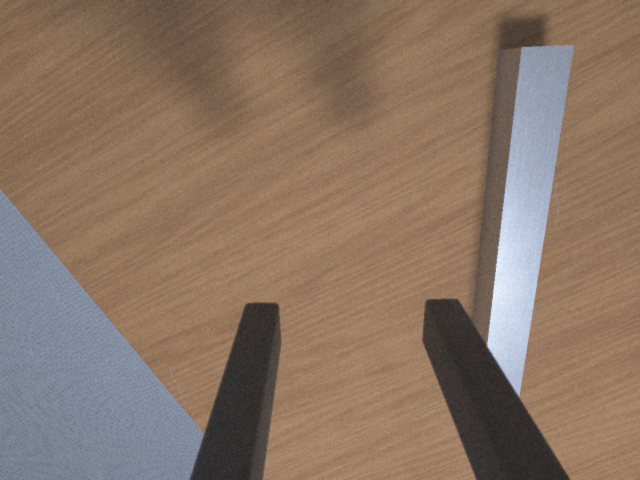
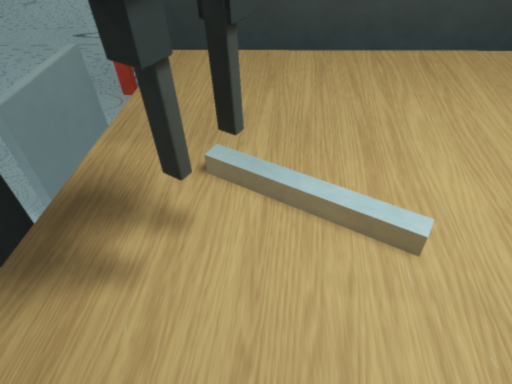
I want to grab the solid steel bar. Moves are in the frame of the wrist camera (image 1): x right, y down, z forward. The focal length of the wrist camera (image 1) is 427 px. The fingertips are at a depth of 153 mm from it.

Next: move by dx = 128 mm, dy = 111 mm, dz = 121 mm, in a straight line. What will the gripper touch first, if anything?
Nothing

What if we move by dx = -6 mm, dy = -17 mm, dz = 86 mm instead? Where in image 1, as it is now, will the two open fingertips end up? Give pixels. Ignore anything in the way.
(284, 263) and (375, 261)

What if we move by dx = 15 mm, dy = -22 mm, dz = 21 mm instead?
(322, 259) and (447, 257)

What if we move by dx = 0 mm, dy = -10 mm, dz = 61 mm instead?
(291, 279) and (393, 277)

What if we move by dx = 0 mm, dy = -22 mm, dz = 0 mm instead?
(280, 263) and (422, 260)

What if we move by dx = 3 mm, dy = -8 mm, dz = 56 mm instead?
(297, 284) and (401, 282)

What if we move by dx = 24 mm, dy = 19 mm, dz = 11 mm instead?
(346, 367) and (479, 364)

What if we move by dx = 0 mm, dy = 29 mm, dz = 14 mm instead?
(283, 390) and (414, 387)
